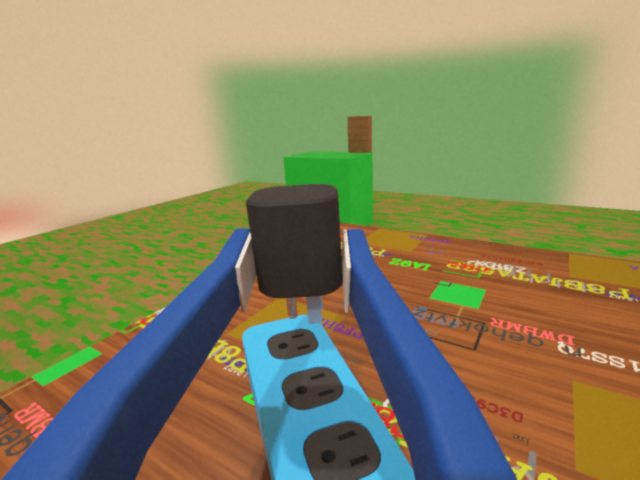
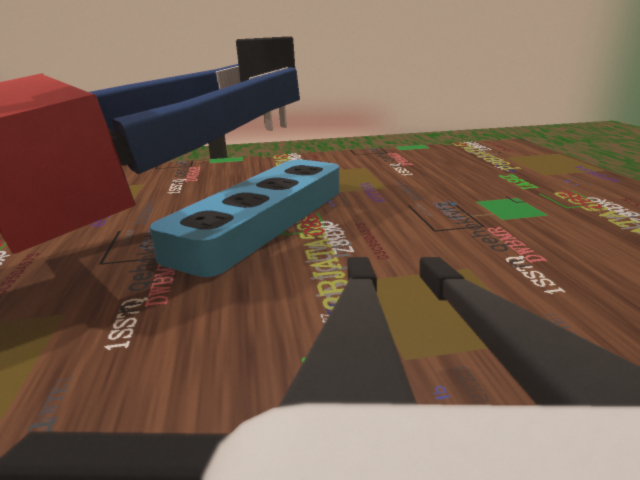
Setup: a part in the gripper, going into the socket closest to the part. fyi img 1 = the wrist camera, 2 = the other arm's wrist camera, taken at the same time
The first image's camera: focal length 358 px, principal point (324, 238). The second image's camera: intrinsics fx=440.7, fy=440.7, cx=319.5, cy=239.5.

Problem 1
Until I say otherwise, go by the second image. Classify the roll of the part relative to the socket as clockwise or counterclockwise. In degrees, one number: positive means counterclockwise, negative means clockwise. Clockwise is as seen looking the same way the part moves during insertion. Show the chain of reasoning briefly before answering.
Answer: Across its bottom, its midline runs from (264, 129) to (280, 126)
Matched to the socket, that would run from (267, 130) to (277, 126)
So it's rolled about 20° clockwise
Final answer: -20
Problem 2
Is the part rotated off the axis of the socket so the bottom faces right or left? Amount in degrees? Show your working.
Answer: Bottom at (272, 128)
50 mm back along its center line: (265, 54)
If it were straight, that would be at (267, 54)
The difference has a component of 1.9 px left
At about 1.47 px/mm, that's 1.9 / 1.47 = 1.3 mm
Its rear end leans asin(1.3 / 50) = 1° that way, so its bottom points right
Final answer: 1° right
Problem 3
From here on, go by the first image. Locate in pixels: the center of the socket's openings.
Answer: (312, 386)
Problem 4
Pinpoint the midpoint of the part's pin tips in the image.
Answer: (305, 316)
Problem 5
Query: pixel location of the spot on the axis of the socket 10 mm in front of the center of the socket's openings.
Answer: (311, 370)
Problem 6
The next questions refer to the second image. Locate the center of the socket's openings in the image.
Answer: (277, 183)
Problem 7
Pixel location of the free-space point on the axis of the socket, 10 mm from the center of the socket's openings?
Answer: (276, 170)
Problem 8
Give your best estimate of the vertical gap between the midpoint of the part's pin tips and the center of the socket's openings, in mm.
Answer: 42.2
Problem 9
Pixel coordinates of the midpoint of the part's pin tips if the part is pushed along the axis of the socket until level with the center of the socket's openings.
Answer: (276, 183)
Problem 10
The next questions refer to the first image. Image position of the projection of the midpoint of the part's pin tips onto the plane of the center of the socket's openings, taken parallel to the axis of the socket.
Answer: (310, 387)
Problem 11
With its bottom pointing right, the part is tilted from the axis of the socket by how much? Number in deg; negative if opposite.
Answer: 1
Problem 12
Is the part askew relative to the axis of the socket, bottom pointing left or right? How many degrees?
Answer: 1° right
